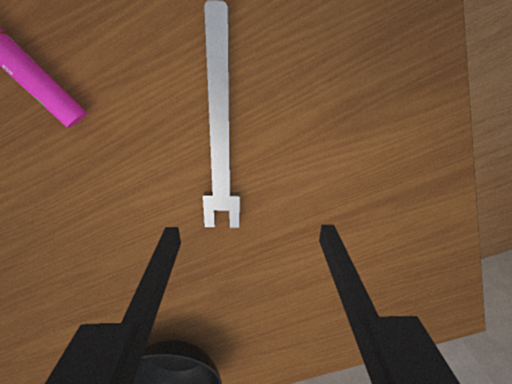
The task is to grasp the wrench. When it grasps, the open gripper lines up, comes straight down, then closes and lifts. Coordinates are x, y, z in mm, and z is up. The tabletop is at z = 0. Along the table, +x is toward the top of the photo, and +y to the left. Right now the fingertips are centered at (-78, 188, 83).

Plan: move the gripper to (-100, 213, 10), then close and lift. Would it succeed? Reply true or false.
false

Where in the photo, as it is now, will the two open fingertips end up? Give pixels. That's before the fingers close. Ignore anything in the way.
(172, 201) and (262, 199)

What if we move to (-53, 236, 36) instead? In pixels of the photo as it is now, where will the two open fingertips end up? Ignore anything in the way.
(112, 157) and (228, 156)
